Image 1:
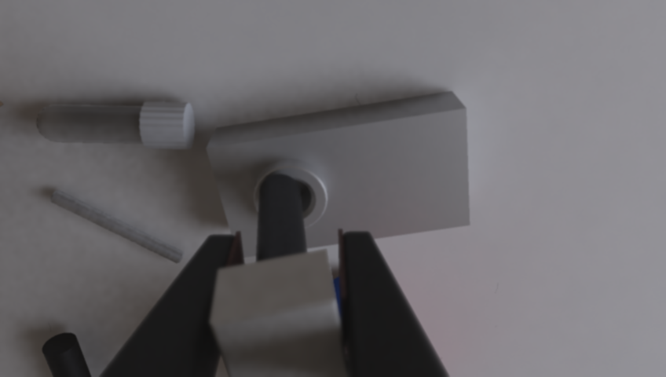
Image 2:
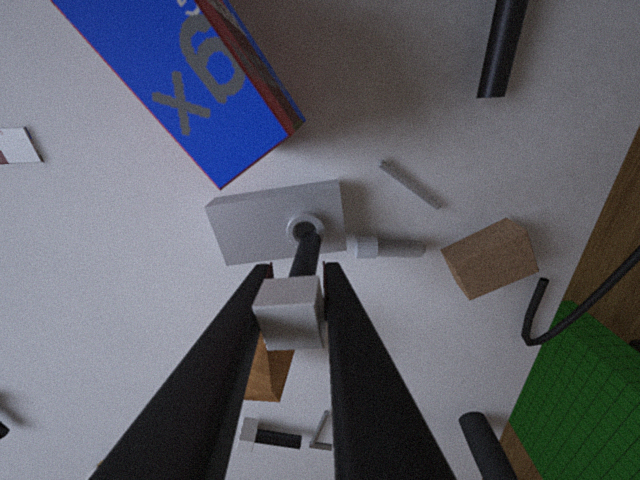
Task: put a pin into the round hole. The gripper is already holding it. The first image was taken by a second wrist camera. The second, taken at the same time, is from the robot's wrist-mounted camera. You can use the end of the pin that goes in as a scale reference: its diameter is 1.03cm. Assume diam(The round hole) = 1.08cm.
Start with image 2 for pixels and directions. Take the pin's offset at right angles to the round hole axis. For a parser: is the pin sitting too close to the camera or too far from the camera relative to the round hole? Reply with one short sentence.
It is too far from the camera.

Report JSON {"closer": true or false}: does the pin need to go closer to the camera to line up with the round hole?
{"closer": true}

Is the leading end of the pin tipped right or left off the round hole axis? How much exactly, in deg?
right, 5 degrees

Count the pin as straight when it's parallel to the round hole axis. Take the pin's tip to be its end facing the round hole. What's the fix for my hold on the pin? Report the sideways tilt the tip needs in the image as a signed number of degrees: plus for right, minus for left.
-5°

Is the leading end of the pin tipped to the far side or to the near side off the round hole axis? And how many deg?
near side, 1 degree

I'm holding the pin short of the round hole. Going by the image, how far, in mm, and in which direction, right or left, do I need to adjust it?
2.8 mm, left

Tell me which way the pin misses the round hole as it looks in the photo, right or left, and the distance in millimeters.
Right, 2.8 millimeters
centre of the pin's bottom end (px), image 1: [279, 192]
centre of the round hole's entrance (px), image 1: [290, 200]
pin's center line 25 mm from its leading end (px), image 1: [281, 248]
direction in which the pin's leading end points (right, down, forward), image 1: [-0.11, -0.45, 0.89]
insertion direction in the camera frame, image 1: [-0.03, -0.46, 0.89]
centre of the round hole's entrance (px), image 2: [306, 232]
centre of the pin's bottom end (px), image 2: [310, 240]
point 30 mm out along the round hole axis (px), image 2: [301, 267]
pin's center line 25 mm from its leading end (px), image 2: [303, 270]
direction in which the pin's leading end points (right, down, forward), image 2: [0.09, -0.47, 0.88]
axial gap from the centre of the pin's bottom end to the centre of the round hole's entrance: 2.1 mm
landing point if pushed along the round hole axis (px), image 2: [311, 238]
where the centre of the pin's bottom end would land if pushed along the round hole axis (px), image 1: [280, 188]

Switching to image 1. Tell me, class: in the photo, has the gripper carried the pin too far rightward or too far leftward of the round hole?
It has carried it too far leftward.

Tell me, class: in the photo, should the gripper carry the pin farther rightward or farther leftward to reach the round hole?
It should carry it farther rightward.
